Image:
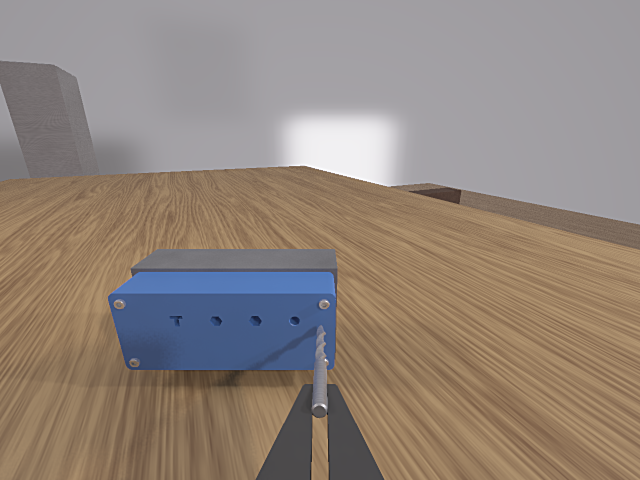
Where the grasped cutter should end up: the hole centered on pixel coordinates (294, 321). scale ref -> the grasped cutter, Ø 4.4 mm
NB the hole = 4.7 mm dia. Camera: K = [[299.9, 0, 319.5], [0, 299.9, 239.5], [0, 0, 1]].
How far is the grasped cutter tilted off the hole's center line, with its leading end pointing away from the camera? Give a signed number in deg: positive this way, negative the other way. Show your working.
If it were straight, the grasped cutter would be seen about 36° from end-on
It's seen about 21° from end-on
Its rear end leans 36 - 21 = 15° towards the camera, so its leading end points away from the camera
Answer: +15
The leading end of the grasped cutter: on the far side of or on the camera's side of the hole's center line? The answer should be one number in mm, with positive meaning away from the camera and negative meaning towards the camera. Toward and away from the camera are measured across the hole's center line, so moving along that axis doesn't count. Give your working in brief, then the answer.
Leading end at (321, 329), hole at (294, 321)
Gap along the axis ≈ 3.4 mm
Pushed straight in, it lands at (321, 325)
Its miss has a component of 2.5 px away from the camera
Scale that way ≈ 1.75 px/mm
Offset = 2.5 / 1.75 = 1.4 mm
Answer: +1.4
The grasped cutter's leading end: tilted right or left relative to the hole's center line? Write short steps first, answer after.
Leading end at (321, 329)
50 mm back along its center line: (319, 390)
If it were straight, that would be at (322, 426)
The difference has a component of 4.9 px left
At about 3.2 px/mm, that's 4.9 / 3.2 = 1.5 mm
Its rear end leans asin(1.5 / 50) = 2° that way, so its leading end points right
Answer: Right
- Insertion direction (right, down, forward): [0.00, -0.34, 0.94]
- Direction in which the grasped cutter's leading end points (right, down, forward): [0.01, -0.08, 1.00]
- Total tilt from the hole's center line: 15°
